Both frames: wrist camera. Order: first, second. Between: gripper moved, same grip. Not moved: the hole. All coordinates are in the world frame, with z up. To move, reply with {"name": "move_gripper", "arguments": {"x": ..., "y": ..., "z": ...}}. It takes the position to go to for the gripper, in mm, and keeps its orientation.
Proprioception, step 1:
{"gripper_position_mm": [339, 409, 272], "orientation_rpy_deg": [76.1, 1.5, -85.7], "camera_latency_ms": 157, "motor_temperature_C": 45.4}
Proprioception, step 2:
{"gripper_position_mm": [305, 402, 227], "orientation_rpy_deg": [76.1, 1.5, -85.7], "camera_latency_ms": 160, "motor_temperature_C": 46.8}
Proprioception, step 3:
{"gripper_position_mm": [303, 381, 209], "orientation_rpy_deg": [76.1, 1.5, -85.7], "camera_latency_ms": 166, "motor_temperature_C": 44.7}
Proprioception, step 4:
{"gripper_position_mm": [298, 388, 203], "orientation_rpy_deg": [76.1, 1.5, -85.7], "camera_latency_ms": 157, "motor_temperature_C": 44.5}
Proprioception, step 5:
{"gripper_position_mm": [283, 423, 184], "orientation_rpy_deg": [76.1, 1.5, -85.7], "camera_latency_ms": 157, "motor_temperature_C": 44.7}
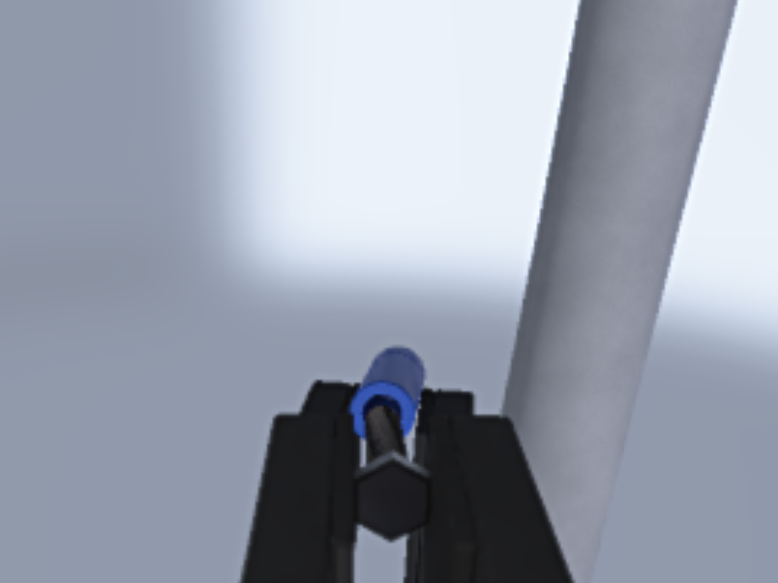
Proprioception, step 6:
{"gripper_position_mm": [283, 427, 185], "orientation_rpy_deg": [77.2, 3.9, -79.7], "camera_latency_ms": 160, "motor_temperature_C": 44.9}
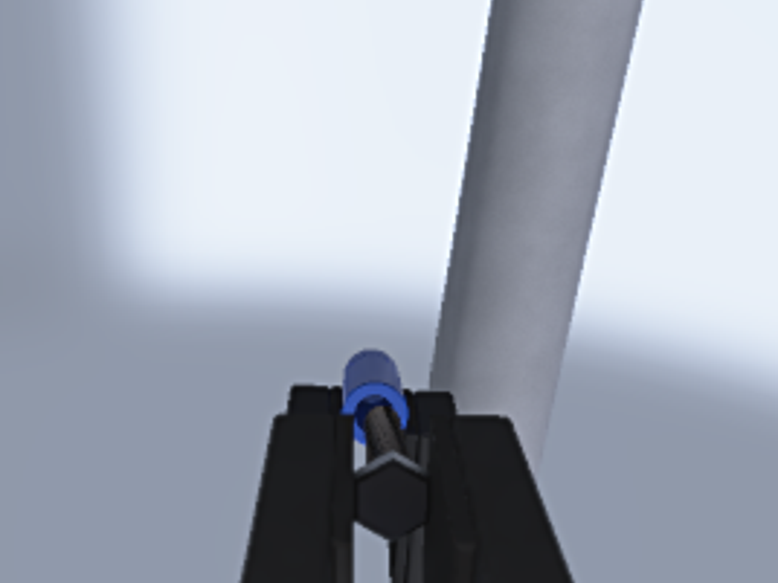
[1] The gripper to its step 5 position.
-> {"name": "move_gripper", "arguments": {"x": 283, "y": 423, "z": 184}}
